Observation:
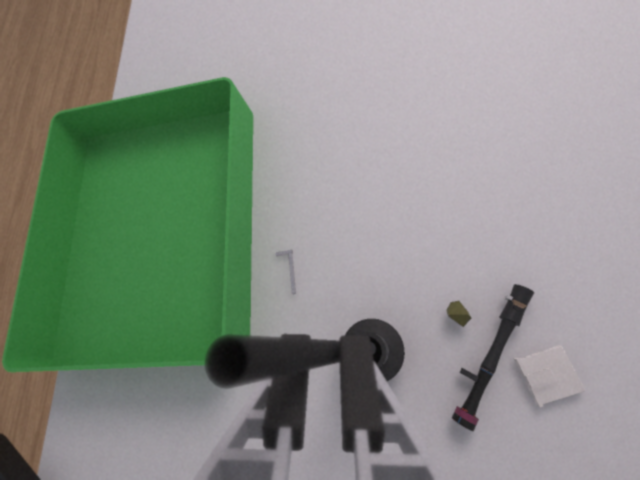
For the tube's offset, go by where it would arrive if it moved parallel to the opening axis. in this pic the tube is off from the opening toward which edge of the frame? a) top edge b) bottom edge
a
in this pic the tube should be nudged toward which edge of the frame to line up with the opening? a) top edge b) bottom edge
b
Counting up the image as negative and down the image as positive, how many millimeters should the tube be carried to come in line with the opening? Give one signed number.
+1.4 mm
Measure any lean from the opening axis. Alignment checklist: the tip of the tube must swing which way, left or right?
left
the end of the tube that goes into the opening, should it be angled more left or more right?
left
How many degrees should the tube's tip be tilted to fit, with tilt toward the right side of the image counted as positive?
-2.0°
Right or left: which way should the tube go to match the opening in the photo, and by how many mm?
Left, 1.3 mm
